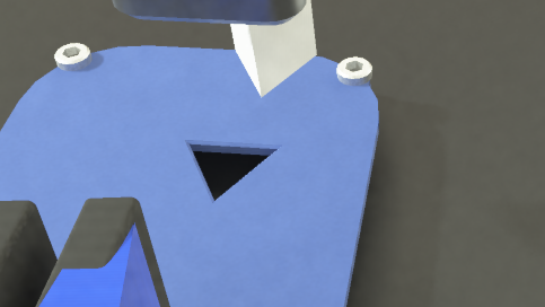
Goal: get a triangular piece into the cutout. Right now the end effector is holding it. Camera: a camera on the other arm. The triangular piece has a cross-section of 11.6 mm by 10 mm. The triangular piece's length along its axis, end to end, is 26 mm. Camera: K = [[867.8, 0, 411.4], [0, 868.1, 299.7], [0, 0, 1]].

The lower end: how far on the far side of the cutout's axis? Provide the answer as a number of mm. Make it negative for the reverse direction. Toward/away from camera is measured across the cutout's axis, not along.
-2.9
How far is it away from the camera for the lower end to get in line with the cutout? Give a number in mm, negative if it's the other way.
2.9
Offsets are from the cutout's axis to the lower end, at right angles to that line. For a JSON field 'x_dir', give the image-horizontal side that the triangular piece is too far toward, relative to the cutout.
right
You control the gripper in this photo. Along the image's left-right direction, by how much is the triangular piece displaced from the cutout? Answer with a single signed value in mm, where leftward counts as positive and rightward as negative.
-8.9 mm
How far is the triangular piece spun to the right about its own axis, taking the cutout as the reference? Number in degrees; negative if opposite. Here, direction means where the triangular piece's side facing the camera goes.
0
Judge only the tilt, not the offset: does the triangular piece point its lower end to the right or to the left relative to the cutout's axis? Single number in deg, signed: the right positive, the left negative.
0
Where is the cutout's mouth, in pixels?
(226, 161)
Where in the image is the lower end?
(271, 69)
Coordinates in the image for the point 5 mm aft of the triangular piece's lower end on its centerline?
(266, 38)
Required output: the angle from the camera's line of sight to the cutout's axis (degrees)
50
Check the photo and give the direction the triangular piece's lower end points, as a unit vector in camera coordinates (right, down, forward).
[0.01, 0.63, 0.78]
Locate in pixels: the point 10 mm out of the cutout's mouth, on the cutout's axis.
(214, 109)
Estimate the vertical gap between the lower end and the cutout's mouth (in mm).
17.4
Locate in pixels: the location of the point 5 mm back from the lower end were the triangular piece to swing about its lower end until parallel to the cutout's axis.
(266, 38)
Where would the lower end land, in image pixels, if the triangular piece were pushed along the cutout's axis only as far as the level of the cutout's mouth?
(287, 164)
